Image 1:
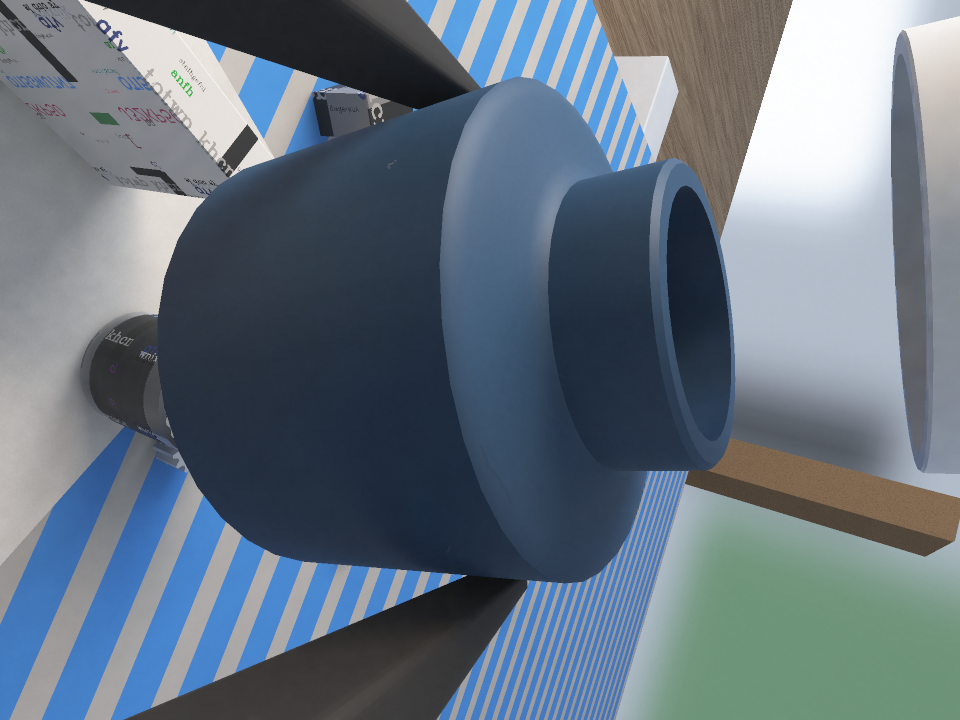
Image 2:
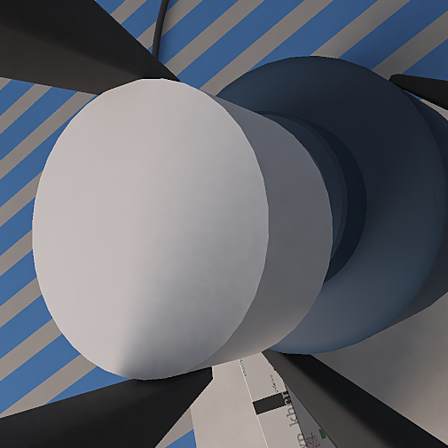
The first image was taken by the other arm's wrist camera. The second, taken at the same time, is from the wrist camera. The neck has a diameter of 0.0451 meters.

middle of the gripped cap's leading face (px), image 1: x=905, y=258
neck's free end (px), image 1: x=703, y=313
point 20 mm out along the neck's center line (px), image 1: x=860, y=294
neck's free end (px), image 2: x=252, y=206
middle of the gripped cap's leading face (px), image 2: x=212, y=235
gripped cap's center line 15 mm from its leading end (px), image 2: x=168, y=232
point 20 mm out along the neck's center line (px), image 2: x=208, y=205
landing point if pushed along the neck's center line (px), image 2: x=267, y=232
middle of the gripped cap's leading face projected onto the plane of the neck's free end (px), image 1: x=690, y=288

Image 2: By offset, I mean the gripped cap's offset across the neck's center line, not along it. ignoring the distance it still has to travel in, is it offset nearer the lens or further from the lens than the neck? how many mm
nearer the lens, 4.1 mm

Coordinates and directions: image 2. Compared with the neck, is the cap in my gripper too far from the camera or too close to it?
It's too close to the camera.

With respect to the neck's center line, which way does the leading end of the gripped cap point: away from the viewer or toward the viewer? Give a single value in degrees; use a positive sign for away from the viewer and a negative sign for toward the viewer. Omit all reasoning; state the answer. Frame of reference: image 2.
-1

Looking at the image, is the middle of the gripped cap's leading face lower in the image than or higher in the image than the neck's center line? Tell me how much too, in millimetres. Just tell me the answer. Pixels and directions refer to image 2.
6.2 mm lower

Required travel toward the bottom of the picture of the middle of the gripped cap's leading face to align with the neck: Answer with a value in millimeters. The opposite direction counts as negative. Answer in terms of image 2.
-6.2

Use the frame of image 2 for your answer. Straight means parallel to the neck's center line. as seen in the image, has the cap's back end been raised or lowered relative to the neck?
it's been raised.

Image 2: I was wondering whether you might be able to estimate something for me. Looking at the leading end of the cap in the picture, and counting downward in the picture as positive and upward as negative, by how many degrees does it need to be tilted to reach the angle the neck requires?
-3°

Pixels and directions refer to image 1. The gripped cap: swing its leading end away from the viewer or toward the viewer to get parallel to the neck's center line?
away

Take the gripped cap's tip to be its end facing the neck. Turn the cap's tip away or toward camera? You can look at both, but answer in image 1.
away

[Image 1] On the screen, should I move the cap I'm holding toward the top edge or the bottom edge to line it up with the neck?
bottom

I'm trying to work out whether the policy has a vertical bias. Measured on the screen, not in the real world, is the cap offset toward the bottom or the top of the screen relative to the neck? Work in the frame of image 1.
Top
